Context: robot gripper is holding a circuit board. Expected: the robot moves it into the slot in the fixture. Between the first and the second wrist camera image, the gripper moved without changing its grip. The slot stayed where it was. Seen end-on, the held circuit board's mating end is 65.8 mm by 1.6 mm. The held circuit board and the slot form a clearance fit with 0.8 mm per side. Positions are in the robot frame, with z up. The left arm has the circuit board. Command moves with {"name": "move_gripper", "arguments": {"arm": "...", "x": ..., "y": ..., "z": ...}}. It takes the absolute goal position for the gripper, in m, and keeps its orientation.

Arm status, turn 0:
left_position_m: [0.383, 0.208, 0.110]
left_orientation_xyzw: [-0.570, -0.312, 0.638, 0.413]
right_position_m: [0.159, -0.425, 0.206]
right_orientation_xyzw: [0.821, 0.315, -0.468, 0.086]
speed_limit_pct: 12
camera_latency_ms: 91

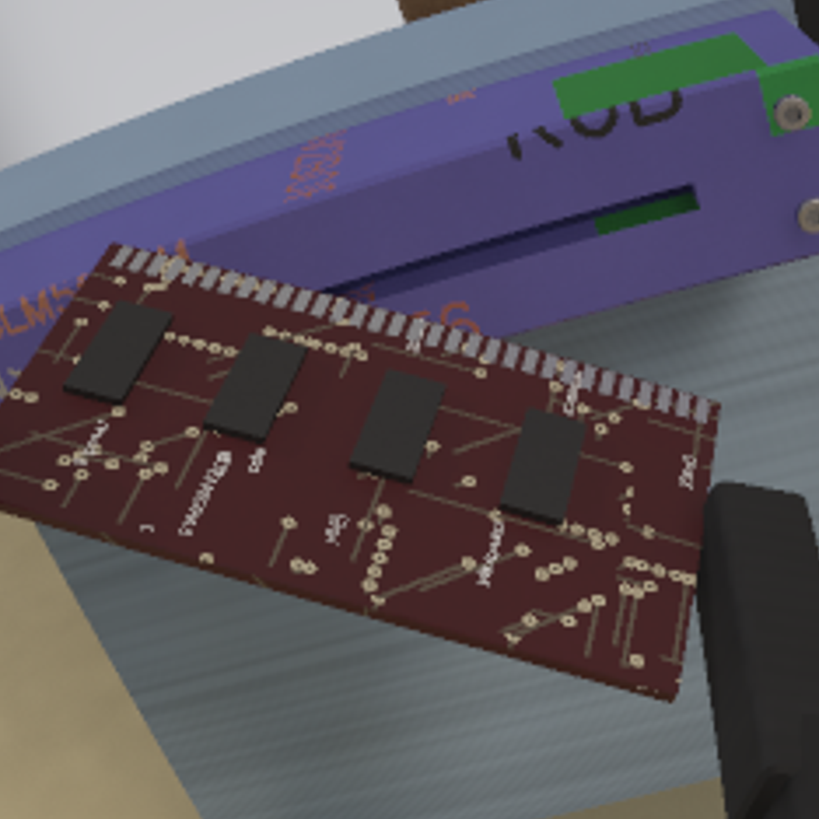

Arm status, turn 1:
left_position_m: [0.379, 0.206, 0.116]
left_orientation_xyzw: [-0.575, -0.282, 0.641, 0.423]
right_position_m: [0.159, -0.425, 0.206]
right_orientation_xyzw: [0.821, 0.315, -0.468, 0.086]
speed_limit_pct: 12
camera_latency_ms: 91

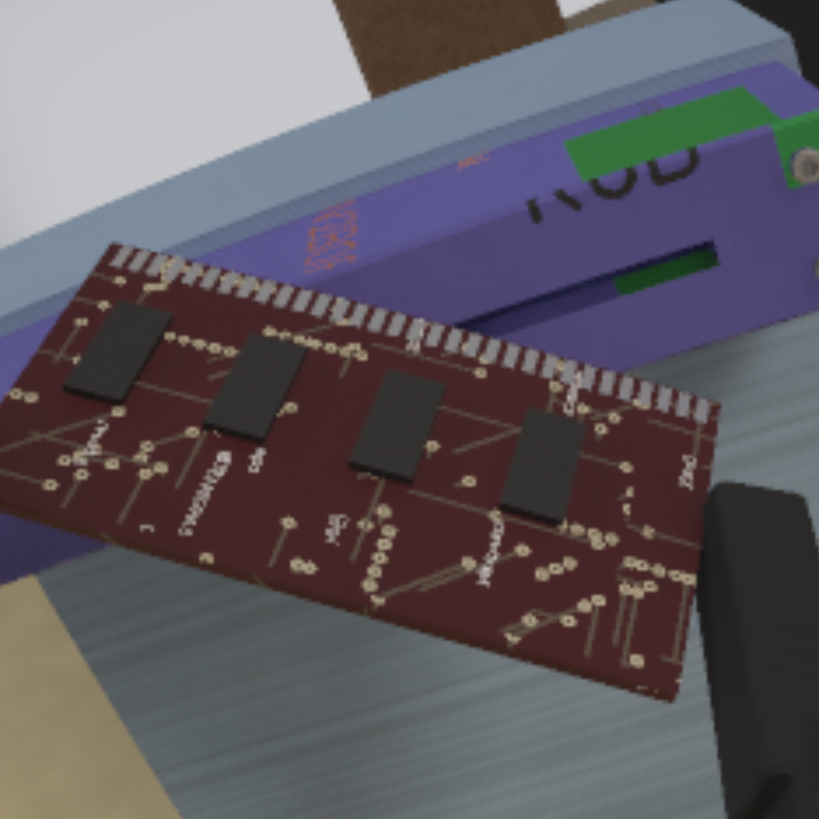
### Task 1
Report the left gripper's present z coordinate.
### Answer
0.116
